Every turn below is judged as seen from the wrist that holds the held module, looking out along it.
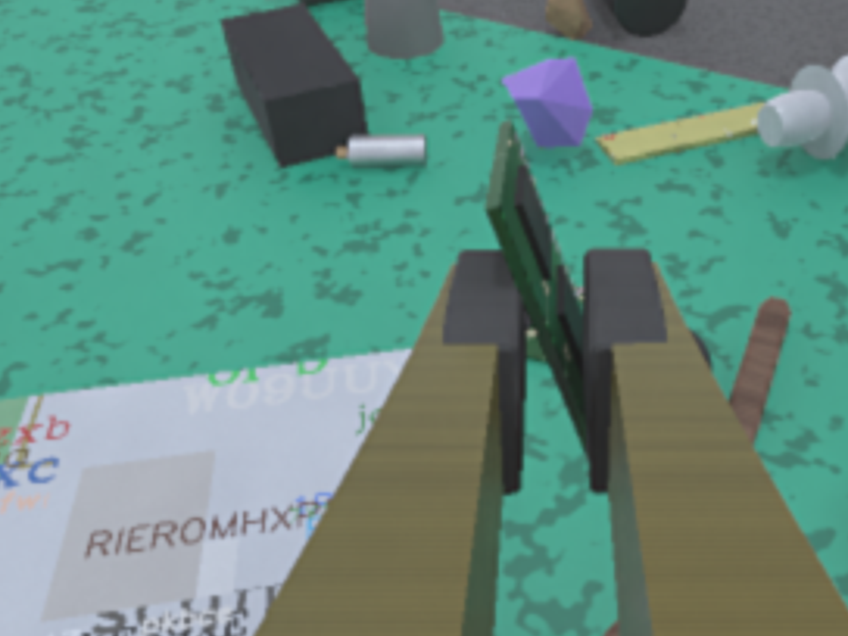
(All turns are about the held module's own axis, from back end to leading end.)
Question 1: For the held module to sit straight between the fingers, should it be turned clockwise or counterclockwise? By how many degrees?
19 degrees clockwise
